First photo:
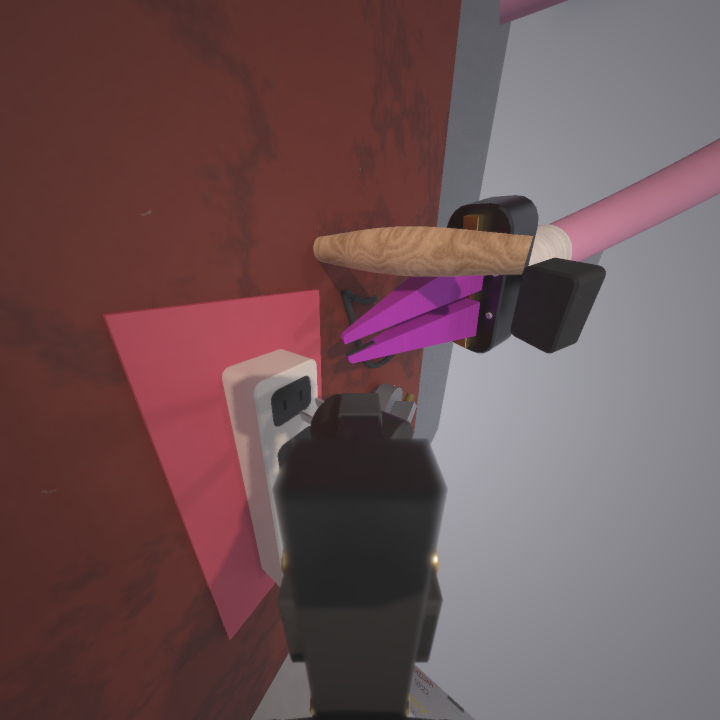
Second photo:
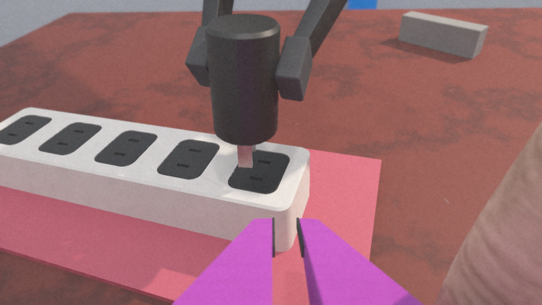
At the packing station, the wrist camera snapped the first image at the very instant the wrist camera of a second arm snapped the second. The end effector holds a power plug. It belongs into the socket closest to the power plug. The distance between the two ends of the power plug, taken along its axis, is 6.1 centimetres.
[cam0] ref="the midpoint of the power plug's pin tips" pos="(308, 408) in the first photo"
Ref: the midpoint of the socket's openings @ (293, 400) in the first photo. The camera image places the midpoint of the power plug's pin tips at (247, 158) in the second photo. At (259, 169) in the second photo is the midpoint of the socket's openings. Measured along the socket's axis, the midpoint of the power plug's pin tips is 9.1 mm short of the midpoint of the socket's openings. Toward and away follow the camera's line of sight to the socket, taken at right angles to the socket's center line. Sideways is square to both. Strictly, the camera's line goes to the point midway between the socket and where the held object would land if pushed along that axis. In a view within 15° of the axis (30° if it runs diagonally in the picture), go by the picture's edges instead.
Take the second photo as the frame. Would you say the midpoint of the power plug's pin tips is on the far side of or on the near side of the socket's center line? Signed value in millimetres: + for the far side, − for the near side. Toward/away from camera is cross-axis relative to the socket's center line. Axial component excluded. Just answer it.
-1.7
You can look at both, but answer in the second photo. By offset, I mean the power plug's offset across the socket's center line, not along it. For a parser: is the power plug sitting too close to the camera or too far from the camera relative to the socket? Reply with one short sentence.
It is too close to the camera.
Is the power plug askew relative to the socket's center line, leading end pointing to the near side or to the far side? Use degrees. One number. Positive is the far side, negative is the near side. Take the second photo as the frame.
-2
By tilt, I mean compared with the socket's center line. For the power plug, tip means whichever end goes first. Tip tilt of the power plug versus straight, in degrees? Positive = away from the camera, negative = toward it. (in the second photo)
-2°
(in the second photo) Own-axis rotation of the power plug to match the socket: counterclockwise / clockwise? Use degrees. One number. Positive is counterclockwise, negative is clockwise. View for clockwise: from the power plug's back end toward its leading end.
-13
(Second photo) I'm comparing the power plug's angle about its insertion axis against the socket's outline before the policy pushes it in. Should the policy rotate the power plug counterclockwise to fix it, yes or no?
No.
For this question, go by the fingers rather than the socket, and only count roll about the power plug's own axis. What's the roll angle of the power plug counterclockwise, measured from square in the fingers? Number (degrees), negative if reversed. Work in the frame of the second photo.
13
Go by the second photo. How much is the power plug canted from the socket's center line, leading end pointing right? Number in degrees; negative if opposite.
-4
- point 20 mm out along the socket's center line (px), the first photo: (318, 411)
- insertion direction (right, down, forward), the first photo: [-0.84, -0.25, 0.48]
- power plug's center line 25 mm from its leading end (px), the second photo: (245, 111)
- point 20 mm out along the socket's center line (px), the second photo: (256, 136)
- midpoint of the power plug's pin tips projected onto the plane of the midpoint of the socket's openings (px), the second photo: (249, 173)
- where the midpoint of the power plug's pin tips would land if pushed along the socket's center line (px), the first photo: (298, 403)
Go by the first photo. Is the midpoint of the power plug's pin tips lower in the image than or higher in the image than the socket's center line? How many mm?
0.3 mm lower
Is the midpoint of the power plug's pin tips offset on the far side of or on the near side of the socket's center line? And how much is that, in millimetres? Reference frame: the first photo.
5.5 mm to the far side
